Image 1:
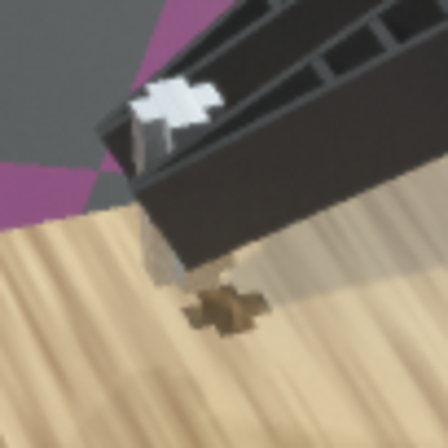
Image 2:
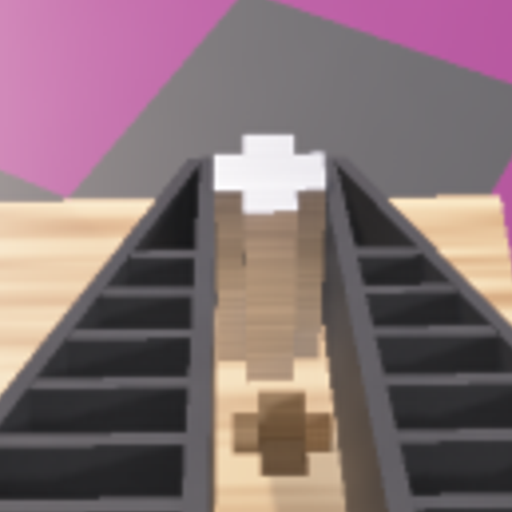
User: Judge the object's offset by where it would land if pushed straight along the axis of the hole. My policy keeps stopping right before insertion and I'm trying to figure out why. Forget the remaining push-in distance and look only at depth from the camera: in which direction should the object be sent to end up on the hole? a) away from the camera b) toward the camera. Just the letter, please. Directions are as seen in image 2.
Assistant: b
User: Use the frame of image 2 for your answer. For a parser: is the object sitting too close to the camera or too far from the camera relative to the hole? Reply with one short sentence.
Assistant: It is too far from the camera.
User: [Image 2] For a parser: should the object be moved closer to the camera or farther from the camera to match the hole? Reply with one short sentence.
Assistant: It should be moved closer to the camera.
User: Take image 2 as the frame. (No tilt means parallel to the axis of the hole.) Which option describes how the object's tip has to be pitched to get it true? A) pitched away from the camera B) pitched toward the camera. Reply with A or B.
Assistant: A
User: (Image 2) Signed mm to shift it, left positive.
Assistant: -1.8 mm
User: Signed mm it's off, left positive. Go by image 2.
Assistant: 1.8 mm
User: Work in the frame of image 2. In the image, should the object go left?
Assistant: No
